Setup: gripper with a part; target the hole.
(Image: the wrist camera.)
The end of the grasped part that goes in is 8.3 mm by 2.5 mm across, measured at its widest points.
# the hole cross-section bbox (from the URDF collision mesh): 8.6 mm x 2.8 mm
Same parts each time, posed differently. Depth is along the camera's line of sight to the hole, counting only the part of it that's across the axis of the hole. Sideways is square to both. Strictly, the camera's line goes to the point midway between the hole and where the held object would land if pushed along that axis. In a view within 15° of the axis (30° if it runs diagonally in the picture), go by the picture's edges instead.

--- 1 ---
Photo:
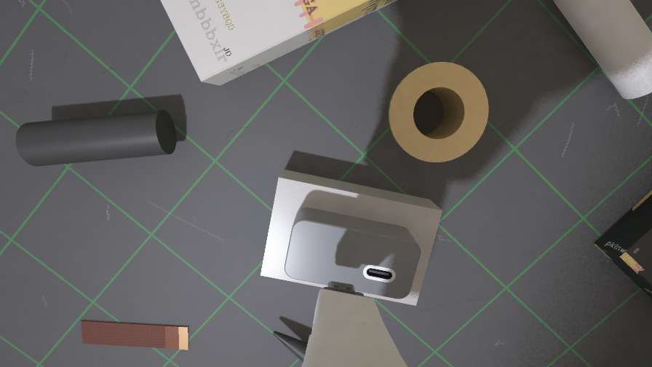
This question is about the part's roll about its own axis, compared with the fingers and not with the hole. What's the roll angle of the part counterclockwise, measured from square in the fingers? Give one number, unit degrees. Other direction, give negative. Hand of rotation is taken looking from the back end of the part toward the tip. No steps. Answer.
+2

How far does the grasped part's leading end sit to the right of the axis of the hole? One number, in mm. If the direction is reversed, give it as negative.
-13

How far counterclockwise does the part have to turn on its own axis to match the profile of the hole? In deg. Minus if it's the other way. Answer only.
-2

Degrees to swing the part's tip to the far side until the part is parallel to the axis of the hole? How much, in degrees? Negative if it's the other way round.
0
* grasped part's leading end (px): [341, 286]
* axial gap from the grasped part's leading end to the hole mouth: 9 mm

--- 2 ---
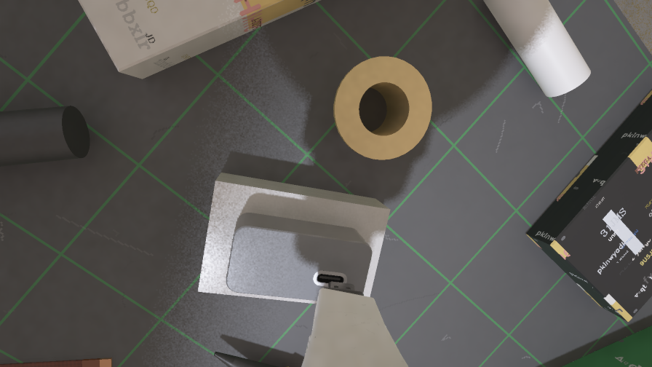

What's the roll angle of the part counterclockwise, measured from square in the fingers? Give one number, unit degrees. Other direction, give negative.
+5

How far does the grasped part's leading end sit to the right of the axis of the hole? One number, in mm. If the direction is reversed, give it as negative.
+2

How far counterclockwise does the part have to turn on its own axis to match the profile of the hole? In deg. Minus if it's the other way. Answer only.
-5
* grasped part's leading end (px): [341, 286]
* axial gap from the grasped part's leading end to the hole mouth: 2 mm

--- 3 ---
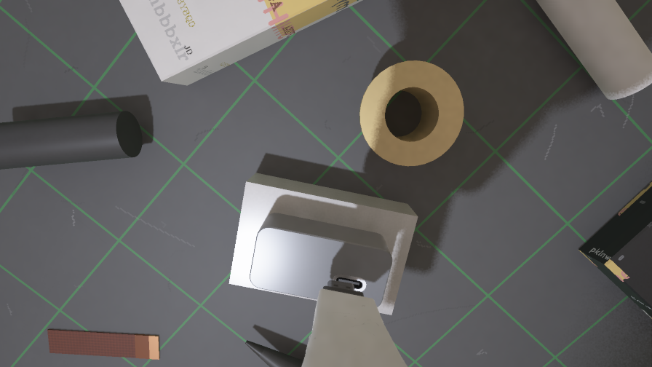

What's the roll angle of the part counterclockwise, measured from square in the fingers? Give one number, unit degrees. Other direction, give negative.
+1

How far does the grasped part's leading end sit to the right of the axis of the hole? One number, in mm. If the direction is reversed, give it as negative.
-3

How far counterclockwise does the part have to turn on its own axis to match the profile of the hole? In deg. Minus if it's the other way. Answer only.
-1

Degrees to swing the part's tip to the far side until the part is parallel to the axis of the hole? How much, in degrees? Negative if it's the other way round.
+1
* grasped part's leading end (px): [340, 284]
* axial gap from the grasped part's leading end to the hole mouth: 2 mm

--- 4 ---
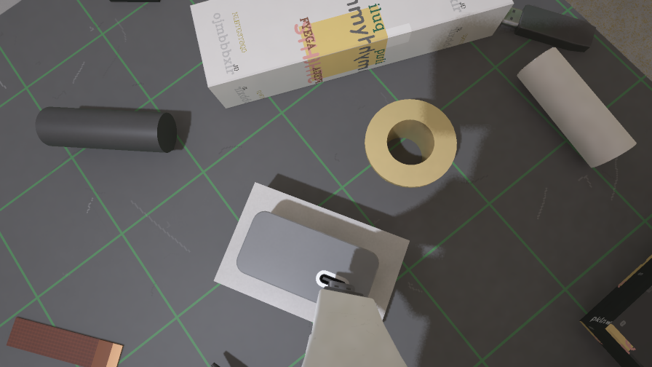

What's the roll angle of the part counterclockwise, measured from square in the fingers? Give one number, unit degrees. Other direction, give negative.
-1

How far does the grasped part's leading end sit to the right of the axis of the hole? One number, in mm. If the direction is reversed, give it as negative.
+3

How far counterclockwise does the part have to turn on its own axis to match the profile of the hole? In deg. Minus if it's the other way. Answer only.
-8

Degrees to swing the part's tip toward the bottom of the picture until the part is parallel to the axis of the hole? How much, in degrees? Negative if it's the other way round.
+22
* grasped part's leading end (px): [341, 286]

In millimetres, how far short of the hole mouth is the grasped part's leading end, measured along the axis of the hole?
Can't tell exactly when looking along the axis: roughly 0 to 10 mm. A look from the side would settle it.
